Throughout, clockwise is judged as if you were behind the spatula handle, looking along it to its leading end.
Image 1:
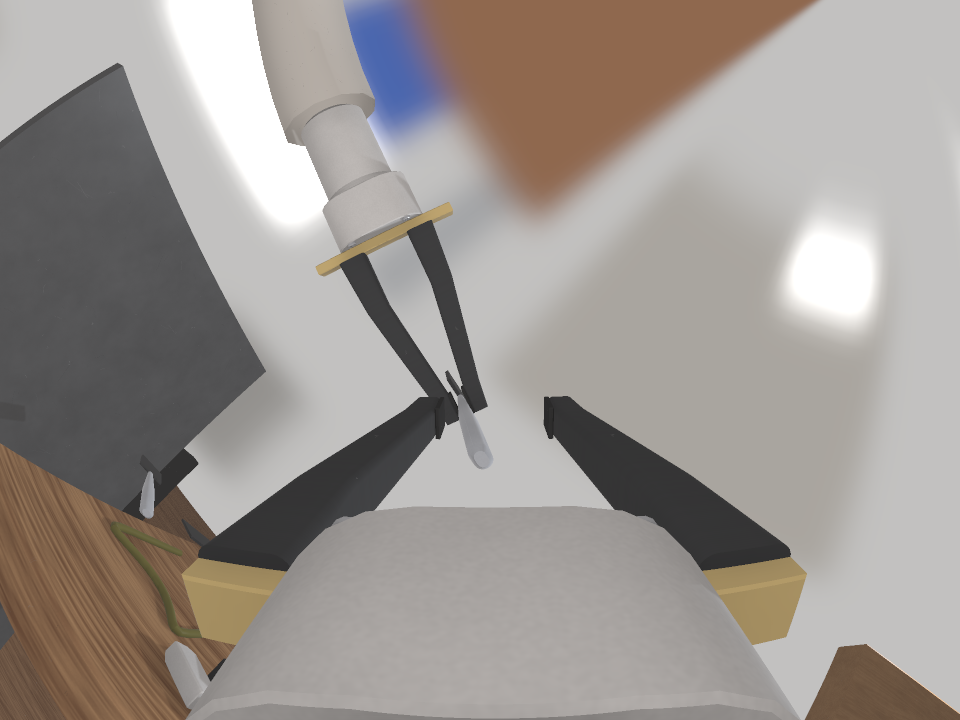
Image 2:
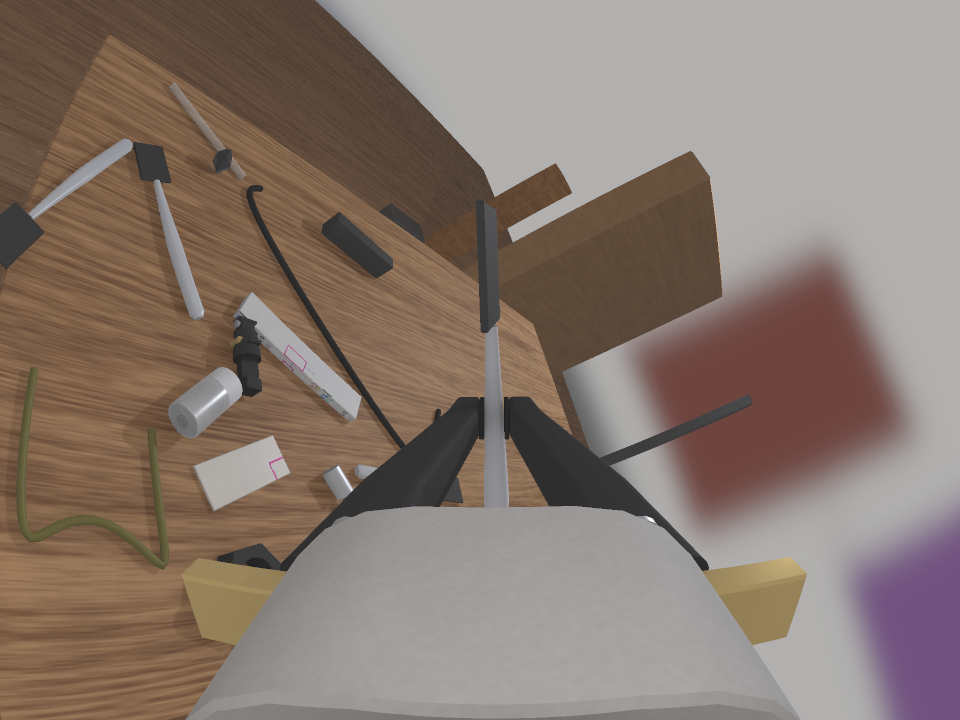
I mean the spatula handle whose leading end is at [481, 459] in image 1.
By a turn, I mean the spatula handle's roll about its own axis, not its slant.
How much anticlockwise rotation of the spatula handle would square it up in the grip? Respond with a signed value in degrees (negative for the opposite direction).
7.3
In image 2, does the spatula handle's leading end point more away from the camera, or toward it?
Away
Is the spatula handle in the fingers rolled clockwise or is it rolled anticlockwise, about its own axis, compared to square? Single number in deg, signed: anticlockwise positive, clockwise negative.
-7.3
